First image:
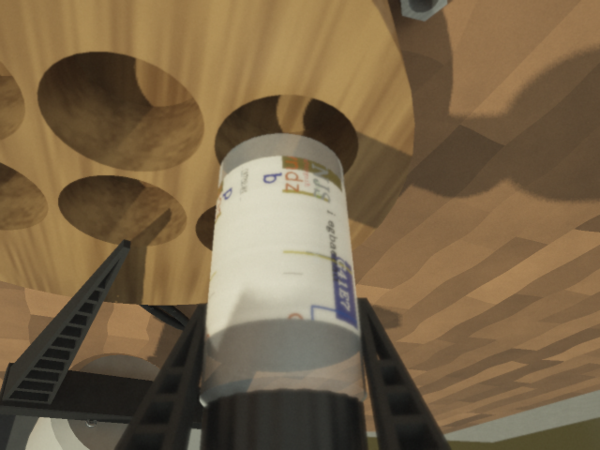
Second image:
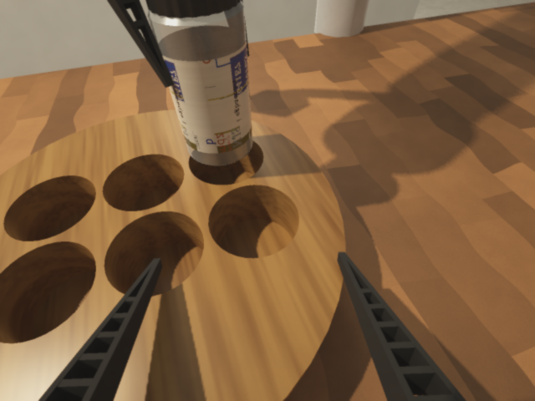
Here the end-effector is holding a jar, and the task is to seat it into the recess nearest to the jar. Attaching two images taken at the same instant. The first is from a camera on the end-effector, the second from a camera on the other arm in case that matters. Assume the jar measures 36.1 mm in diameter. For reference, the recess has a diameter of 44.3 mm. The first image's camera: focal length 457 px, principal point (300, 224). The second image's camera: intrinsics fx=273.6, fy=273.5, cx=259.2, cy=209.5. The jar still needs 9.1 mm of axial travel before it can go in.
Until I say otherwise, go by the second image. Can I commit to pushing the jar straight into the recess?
Yes. It's lined up and straight, so guide it straight in.
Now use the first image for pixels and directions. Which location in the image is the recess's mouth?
(286, 151)
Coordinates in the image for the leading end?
(281, 172)
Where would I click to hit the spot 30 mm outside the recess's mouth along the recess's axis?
(288, 232)
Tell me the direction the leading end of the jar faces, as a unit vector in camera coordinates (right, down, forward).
[-0.03, -0.83, 0.56]
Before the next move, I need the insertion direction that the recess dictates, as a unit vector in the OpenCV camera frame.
[-0.03, -0.83, 0.56]
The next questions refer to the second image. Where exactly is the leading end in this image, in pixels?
(221, 146)
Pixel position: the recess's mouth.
(226, 157)
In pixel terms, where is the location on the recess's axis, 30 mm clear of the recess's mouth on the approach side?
(218, 112)
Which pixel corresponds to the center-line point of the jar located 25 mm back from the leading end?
(213, 105)
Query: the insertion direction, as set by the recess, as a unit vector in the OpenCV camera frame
[0.03, 0.62, 0.78]
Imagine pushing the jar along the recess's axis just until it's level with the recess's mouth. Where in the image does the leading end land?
(223, 158)
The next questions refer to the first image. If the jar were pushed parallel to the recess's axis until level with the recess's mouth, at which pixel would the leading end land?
(281, 150)
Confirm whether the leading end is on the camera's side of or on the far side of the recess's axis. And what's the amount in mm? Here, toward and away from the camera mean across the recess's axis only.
1 mm to the camera's side
